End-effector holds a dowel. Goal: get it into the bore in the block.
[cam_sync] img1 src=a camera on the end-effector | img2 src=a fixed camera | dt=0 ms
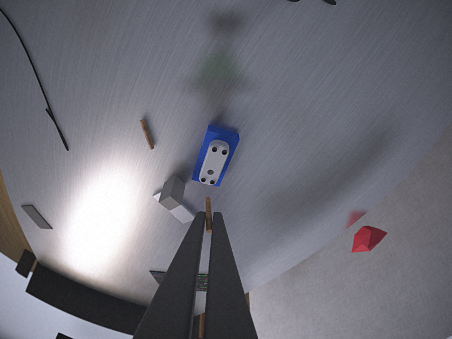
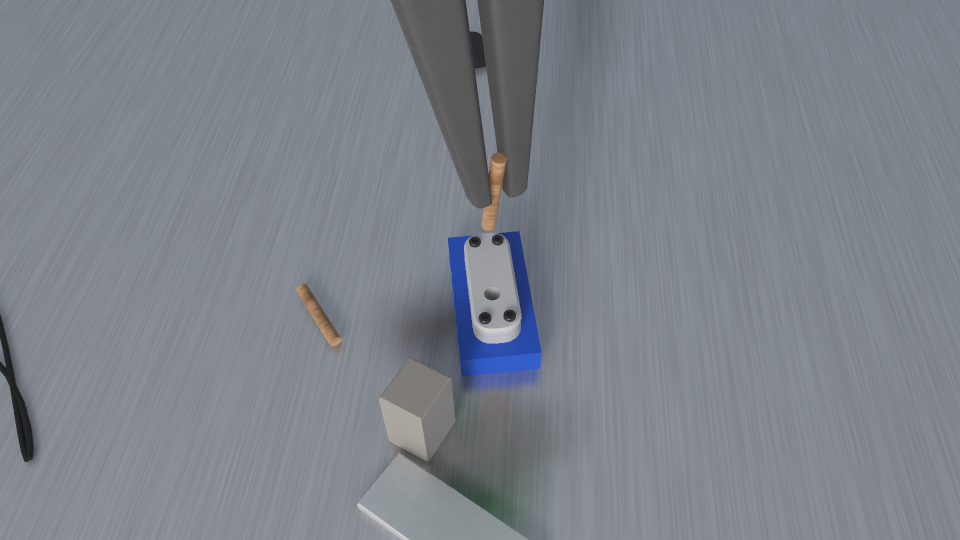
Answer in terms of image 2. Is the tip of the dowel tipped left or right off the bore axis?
left

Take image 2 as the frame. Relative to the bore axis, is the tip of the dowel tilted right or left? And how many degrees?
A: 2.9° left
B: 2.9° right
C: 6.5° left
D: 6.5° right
C

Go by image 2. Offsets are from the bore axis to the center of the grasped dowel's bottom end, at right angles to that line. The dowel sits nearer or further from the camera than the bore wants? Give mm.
Further, 1.6 mm.

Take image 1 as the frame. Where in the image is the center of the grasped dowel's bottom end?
(207, 198)

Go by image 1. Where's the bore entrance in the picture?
(210, 172)

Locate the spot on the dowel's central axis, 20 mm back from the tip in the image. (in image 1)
(208, 219)

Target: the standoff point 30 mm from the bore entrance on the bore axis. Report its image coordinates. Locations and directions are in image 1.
(208, 195)

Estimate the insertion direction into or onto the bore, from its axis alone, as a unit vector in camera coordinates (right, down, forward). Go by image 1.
[0.00, -0.62, 0.79]

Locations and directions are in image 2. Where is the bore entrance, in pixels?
(492, 293)

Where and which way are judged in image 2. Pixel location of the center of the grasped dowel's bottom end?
(488, 225)

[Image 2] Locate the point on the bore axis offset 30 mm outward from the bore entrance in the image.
(491, 240)

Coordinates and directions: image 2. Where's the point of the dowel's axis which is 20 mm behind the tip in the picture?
(495, 183)

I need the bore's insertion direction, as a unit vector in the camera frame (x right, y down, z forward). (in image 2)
[0.02, 0.62, 0.78]

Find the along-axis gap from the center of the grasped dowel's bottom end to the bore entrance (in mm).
35.8

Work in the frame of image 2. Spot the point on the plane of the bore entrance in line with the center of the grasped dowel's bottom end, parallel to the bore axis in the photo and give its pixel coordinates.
(489, 290)

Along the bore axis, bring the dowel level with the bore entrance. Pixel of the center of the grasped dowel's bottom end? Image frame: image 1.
(210, 170)

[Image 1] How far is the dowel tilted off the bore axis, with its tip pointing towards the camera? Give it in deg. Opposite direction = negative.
2.3

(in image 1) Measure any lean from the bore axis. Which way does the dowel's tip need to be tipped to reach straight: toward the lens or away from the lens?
Away from the lens, by 2.3°.
